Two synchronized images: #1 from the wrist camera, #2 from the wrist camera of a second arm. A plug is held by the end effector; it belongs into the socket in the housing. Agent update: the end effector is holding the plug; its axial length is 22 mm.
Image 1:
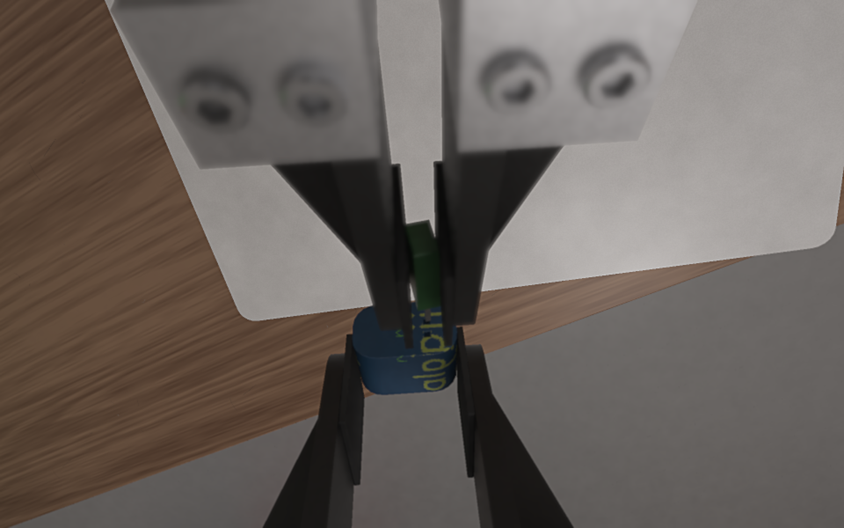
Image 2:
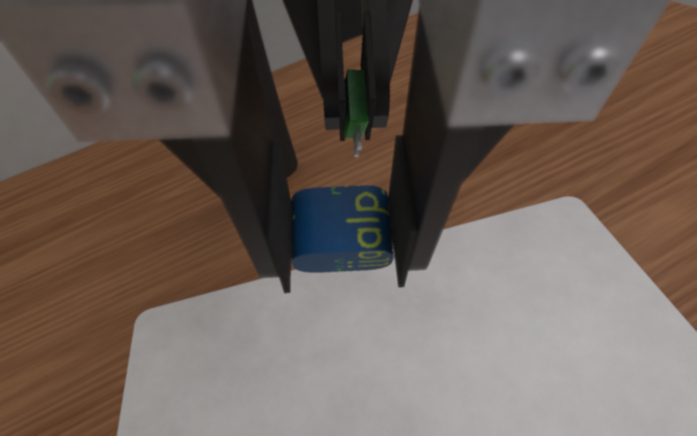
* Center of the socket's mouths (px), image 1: x=426, y=327
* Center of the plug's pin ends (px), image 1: x=425, y=311
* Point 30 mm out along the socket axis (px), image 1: x=420, y=230
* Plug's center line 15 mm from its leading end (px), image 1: x=423, y=264
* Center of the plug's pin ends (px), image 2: x=357, y=152
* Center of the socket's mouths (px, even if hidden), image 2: x=360, y=198
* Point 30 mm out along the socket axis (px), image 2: x=353, y=99
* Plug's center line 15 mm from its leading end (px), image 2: x=354, y=101
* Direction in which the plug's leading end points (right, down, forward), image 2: [0.05, 0.93, -0.37]
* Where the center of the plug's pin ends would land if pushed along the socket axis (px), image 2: x=360, y=191
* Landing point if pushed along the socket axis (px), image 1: x=427, y=341
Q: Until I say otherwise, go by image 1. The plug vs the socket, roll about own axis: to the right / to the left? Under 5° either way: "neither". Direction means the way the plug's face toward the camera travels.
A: Right
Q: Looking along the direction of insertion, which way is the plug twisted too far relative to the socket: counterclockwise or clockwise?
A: counterclockwise
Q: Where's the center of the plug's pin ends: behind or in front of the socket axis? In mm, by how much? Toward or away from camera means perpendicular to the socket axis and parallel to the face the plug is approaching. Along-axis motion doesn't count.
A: In front, 3.8 mm
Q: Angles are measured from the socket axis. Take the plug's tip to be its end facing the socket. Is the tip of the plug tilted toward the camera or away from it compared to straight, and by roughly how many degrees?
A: Away from the camera, 2°
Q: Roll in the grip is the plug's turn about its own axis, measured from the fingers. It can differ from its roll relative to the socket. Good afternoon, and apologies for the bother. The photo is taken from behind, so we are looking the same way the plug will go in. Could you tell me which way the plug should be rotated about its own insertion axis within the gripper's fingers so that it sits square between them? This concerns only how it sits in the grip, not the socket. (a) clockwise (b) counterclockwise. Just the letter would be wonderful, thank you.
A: a
